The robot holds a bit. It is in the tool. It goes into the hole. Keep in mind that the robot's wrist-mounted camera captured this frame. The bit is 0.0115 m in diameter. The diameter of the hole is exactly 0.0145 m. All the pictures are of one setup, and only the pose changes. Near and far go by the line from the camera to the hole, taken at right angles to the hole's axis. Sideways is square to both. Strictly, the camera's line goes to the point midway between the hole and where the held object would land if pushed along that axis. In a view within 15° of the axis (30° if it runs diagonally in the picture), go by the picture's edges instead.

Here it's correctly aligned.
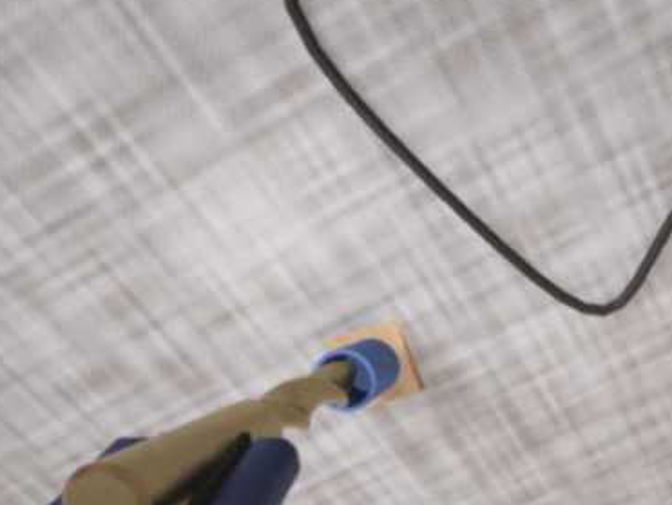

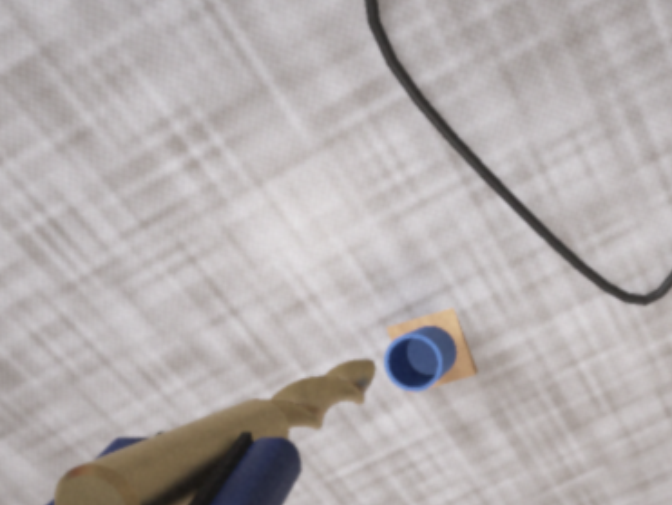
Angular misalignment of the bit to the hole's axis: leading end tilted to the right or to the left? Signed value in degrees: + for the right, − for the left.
3
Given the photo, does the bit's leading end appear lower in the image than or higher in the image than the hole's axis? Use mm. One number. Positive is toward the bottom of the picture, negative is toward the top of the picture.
1.5
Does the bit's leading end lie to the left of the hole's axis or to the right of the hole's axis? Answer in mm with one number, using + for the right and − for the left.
-9.2
